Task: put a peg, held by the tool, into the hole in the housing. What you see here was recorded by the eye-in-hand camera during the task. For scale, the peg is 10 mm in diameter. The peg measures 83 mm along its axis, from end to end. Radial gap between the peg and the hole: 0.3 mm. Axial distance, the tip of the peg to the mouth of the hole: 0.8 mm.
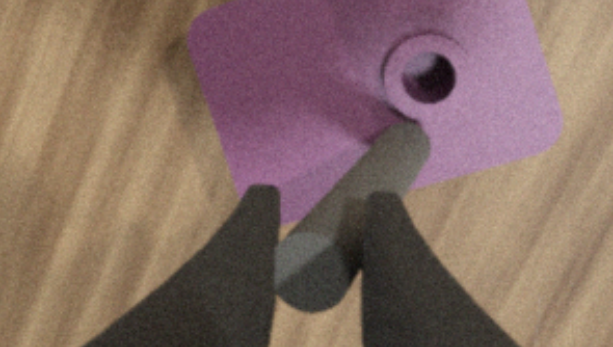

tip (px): (405, 146)
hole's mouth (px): (428, 78)
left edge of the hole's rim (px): (401, 77)
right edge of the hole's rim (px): (456, 78)
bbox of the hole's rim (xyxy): [401, 51, 456, 104]
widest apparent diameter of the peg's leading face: 51 px
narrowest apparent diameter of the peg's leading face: 48 px
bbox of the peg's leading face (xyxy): [381, 122, 431, 170]
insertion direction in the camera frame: [0.22, -0.14, 0.96]
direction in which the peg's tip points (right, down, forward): [0.34, -0.12, 0.93]
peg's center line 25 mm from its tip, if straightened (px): (403, 174)
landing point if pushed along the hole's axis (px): (405, 145)
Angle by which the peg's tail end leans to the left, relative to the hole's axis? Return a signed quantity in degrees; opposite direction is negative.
7
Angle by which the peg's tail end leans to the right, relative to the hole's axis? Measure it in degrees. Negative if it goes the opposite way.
-7
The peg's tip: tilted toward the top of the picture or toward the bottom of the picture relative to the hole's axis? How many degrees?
1° down
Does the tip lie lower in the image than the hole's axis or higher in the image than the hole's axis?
lower
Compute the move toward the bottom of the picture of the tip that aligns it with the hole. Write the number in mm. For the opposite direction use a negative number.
-13.9
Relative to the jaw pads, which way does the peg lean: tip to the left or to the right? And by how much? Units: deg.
12° right
